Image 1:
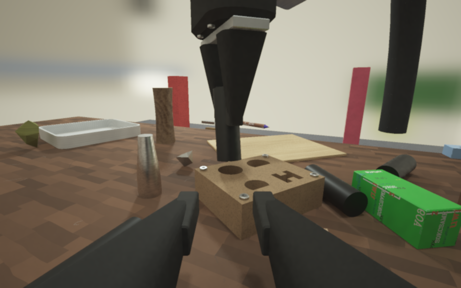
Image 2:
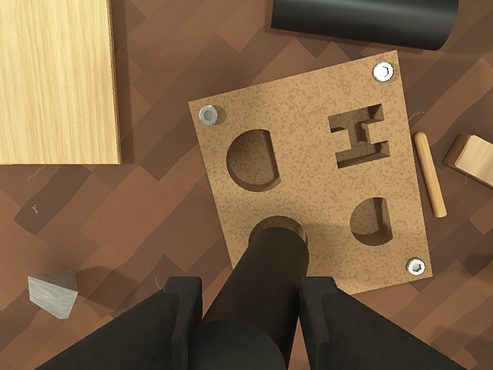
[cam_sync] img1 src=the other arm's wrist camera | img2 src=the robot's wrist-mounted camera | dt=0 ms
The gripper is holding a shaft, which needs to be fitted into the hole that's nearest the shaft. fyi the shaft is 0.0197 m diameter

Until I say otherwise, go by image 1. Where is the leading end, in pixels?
[229, 159]

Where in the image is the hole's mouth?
[230, 169]

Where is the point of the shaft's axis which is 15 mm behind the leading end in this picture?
[228, 141]

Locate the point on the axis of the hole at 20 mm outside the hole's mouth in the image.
[230, 146]

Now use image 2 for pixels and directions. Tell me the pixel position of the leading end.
[278, 256]

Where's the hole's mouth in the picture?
[278, 244]

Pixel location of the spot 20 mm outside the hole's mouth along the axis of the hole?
[282, 268]

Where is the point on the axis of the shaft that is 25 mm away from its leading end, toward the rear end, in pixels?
[264, 290]

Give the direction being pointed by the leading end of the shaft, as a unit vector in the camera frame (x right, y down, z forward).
[0.21, -0.20, 0.96]

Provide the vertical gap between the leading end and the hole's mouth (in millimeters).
8.4 mm

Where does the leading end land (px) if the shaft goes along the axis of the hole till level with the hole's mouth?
[276, 246]

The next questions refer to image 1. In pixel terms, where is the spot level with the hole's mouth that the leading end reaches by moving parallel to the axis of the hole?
[229, 169]

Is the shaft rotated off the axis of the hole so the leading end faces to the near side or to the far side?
near side

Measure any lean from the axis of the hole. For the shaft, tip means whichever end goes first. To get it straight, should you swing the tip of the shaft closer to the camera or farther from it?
farther

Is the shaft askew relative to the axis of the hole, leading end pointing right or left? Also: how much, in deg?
right, 4°

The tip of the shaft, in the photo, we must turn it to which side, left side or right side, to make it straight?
left

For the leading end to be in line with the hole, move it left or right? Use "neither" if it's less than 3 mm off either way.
neither

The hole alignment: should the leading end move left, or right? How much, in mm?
right, 1.0 mm
